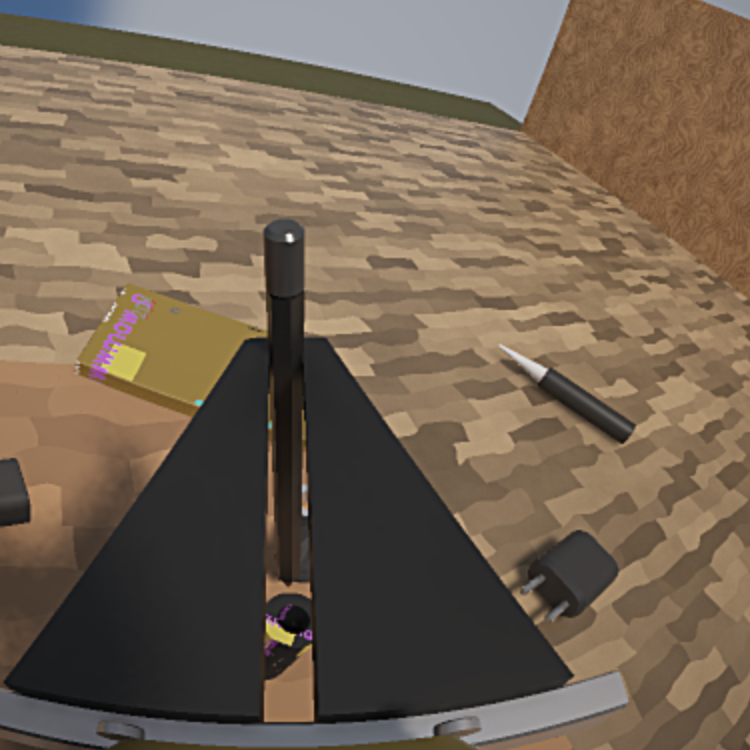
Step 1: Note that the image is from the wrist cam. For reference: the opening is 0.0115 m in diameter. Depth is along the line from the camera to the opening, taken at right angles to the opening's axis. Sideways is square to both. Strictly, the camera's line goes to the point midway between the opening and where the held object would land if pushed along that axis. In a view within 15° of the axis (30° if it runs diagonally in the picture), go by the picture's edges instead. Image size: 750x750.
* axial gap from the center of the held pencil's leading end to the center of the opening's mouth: 7.7 mm
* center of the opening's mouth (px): (293, 619)
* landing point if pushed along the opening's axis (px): (281, 595)
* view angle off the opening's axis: 28.6°
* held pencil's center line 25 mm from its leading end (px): (288, 552)

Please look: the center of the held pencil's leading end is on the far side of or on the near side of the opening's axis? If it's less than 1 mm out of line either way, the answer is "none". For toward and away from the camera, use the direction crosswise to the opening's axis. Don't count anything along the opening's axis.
far side

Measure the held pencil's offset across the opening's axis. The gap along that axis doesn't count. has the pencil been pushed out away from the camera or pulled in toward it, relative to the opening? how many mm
pushed out away from the camera, 5.5 mm
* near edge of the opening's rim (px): (284, 630)
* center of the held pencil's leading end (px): (288, 586)

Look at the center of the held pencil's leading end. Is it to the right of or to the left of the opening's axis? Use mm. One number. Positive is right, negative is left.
-8.7

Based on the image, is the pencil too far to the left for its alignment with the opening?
Yes

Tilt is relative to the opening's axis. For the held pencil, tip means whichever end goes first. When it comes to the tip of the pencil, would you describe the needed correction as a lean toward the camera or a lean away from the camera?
Toward
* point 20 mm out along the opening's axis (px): (313, 597)

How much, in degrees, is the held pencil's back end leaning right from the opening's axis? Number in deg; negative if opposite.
-14.1

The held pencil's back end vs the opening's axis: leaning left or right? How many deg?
14.1° left
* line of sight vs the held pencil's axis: 25.8°
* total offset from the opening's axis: 10.3 mm
